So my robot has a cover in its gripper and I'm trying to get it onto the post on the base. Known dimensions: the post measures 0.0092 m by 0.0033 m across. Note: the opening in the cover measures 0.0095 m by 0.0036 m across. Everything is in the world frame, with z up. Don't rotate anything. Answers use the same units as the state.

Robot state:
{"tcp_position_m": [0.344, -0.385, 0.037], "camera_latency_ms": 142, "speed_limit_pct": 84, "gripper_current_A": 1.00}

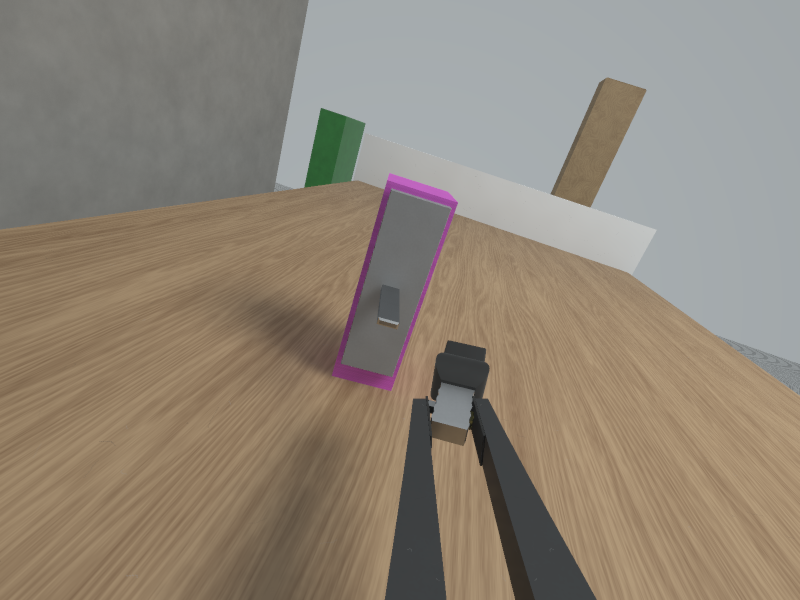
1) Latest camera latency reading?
142 ms
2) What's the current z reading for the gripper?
0.037 m
